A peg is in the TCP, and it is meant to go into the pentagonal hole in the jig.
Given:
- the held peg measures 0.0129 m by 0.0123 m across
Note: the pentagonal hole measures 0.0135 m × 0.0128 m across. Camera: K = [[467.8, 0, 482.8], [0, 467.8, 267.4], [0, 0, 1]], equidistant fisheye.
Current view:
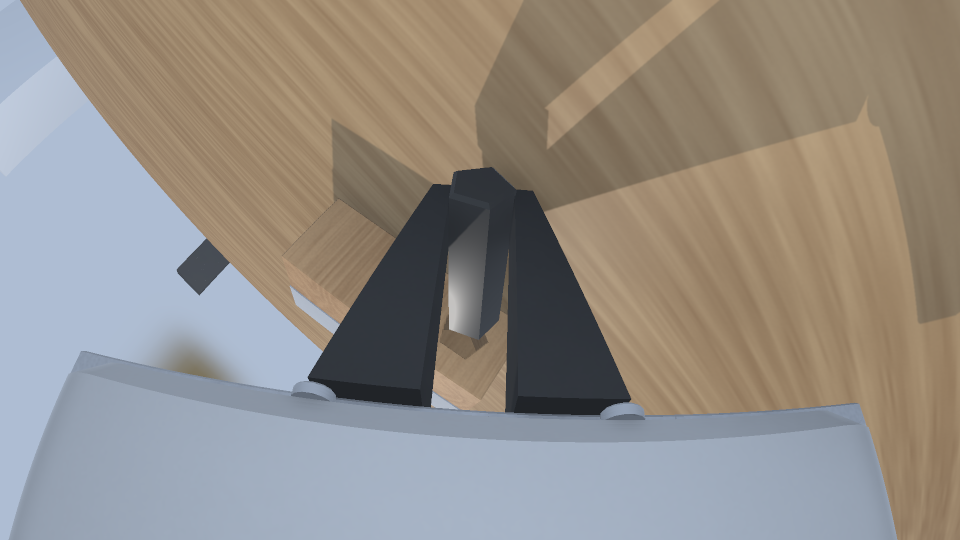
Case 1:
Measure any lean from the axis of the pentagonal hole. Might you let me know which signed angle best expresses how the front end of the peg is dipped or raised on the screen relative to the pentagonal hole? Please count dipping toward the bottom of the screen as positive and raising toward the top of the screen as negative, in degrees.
+15°

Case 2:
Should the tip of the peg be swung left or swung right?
It should be swung left.

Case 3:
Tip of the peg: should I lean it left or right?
Left.

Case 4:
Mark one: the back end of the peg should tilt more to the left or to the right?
right

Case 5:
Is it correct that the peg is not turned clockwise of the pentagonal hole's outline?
Yes
